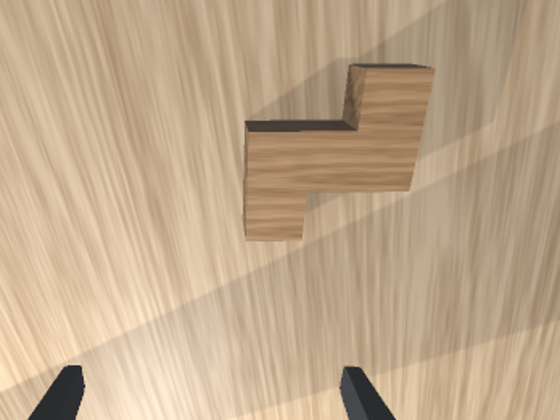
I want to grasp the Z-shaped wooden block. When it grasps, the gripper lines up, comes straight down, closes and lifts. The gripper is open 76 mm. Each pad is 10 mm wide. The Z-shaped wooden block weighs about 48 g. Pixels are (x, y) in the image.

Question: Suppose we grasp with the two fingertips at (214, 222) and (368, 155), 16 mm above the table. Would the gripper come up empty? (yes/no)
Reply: yes
